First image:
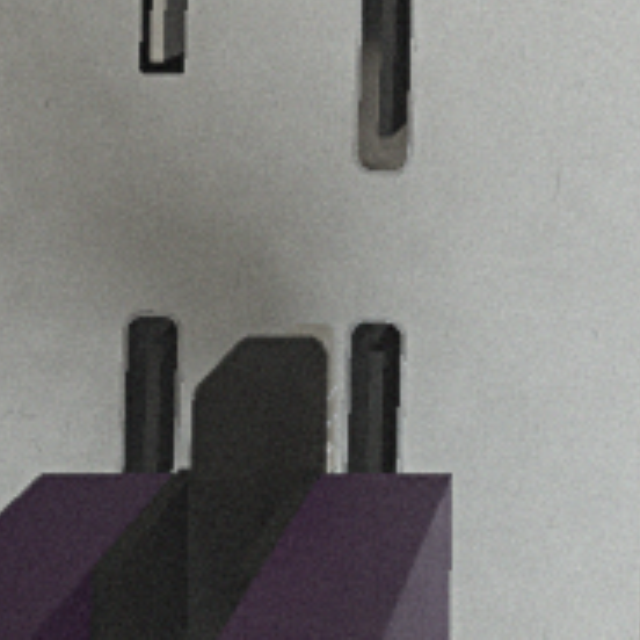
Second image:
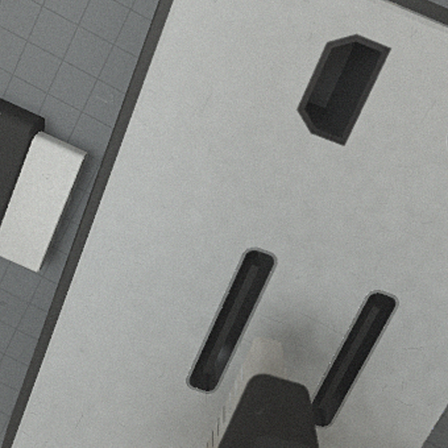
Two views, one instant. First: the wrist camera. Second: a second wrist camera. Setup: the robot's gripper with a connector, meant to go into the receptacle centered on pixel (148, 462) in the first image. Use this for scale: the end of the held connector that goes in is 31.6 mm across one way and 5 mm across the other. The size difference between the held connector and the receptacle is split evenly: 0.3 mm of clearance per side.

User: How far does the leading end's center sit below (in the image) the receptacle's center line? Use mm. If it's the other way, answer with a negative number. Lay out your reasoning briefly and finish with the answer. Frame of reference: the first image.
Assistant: Leading end at (310, 480), receptacle at (148, 462)
Gap along the axis ≈ 16.7 mm
Pushed straight in, it lands at (348, 421)
Its miss has a component of 39.9 px up in the image
Scale that way ≈ 9.11 px/mm
Offset = 39.9 / 9.11 = 4.4 mm
=> -4.4
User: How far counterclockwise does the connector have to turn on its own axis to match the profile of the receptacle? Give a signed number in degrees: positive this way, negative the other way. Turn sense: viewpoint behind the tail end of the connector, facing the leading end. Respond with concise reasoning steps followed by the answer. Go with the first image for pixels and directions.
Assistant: Across its leading end, its midline runs from (285, 480) to (335, 480)
Matched to the receptacle, that would run from (285, 479) to (335, 481)
So it's rolled about 1° counterclockwise
=> -1
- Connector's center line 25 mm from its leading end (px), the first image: (238, 596)
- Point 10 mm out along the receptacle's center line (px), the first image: (115, 498)
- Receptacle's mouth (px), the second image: (348, 362)
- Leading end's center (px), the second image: (235, 414)
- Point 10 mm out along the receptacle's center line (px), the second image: (359, 399)
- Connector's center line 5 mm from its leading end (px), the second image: (236, 437)
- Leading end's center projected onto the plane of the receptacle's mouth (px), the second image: (234, 349)
